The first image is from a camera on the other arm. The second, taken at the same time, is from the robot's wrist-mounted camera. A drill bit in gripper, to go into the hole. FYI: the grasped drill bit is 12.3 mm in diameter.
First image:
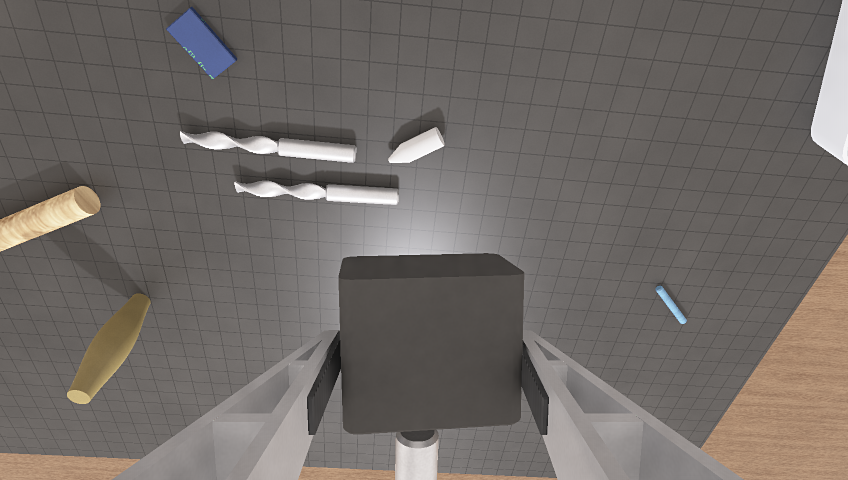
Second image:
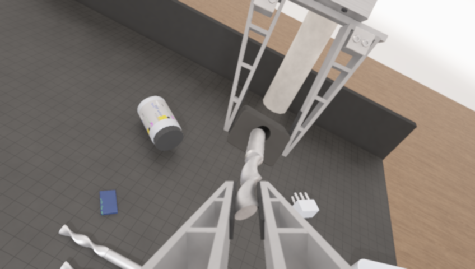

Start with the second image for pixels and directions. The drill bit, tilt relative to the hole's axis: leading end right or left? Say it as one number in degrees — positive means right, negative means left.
5
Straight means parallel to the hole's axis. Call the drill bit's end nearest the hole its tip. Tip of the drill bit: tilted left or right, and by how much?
Right by 5°
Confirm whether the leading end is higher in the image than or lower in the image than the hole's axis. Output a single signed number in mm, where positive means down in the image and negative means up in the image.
0.1
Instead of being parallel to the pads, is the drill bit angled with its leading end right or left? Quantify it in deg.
5° right
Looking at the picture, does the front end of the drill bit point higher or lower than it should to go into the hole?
higher
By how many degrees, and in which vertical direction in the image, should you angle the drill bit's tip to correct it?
5° down
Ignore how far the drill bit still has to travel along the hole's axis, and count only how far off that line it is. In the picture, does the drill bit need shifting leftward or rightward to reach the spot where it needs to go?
It needs shifting rightward.
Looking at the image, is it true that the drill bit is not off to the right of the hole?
Yes
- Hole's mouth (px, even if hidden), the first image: (431, 412)
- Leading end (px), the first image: (417, 430)
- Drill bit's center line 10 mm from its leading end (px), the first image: (416, 460)
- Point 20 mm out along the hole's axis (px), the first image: (432, 478)
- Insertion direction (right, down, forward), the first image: [0.00, -0.99, -0.15]
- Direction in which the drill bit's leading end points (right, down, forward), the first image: [0.03, -0.96, -0.27]
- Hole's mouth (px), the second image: (262, 133)
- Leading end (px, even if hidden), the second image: (257, 135)
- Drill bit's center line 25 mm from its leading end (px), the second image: (256, 144)
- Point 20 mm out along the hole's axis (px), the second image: (264, 138)
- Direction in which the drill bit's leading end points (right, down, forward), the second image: [0.10, -0.30, 0.95]
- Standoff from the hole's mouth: 6.5 mm
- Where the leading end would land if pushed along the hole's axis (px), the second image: (257, 133)
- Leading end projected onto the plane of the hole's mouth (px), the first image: (417, 409)
